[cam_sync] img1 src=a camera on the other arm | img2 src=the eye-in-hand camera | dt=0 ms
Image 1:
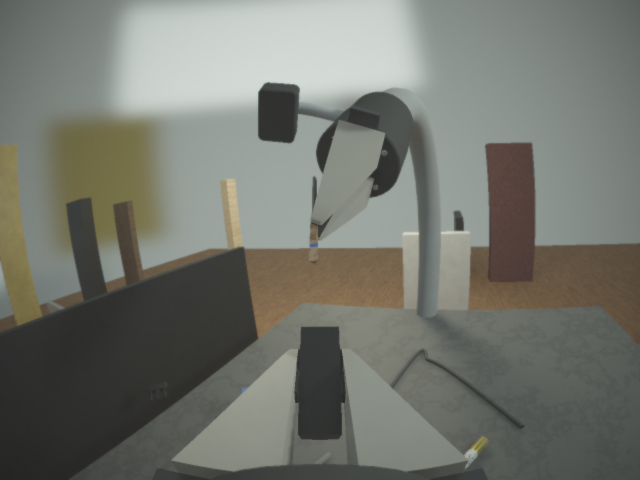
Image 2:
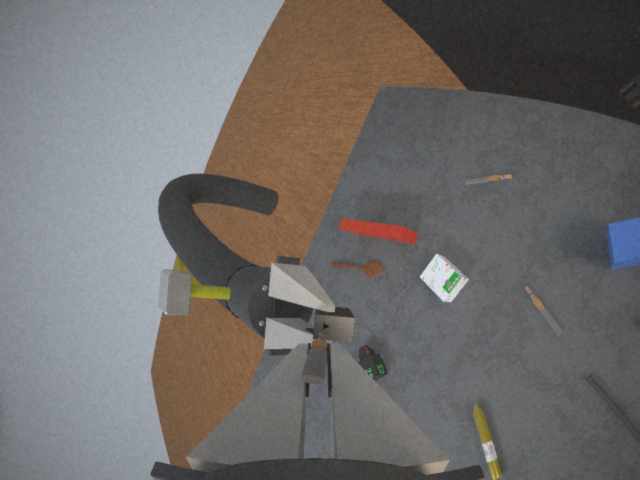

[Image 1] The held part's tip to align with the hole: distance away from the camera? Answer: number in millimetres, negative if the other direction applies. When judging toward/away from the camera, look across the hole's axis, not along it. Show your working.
Leading end at (313, 262), hole at (317, 333)
Gap along the axis ≈ 42.1 mm
Pushed straight in, it lands at (312, 330)
Its miss has a component of 2.5 px toward the camera
Scale that way ≈ 0.83 px/mm
Offset = 2.5 / 0.83 = 3.0 mm
So: 3.0
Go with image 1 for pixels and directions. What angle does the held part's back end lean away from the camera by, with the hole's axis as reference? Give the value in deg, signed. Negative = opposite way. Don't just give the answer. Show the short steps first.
Leading end at (313, 262)
50 mm back along its center line: (314, 200)
If it were straight, that would be at (314, 202)
The difference has a component of 2.2 px toward the camera
At about 1.12 px/mm, that's 2.2 / 1.12 = 2.0 mm
Its back end leans asin(2.0 / 50) = 2° that way, so its leading end points away from the camera
So: -2
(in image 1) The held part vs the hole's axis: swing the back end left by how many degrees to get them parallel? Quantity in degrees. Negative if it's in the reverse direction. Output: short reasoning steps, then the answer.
Leading end at (313, 262)
50 mm back along its center line: (314, 200)
If it were straight, that would be at (314, 202)
The difference has a component of 0.4 px left
At about 1.49 px/mm, that's 0.4 / 1.49 = 0.3 mm
Its back end leans asin(0.3 / 50) = 0° that way
So: 0
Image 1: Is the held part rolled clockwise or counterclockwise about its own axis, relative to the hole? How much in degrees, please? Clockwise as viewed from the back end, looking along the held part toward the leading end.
Can't tell exactly from this view: somewhere between 17 degrees clockwise and 16 degrees counterclockwise. A closer look or another angle would help.
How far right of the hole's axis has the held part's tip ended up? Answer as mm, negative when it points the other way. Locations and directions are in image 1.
-2.4
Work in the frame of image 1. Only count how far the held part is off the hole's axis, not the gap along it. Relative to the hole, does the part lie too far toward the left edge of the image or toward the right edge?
It lies too far toward the left edge.
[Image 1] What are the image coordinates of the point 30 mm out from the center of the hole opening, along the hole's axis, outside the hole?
(317, 283)
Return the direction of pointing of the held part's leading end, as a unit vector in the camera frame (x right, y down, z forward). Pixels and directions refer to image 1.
[0.00, 0.77, -0.63]
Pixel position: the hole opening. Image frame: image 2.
(325, 326)
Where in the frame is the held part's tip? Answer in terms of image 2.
(321, 335)
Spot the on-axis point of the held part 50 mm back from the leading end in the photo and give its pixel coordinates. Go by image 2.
(316, 362)
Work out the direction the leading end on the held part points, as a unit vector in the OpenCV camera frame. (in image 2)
[0.05, 0.09, 0.99]
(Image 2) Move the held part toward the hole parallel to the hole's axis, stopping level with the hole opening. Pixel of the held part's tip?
(321, 322)
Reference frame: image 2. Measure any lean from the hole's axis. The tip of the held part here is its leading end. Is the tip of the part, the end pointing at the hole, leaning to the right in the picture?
Yes
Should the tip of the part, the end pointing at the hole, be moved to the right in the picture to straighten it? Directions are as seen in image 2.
No
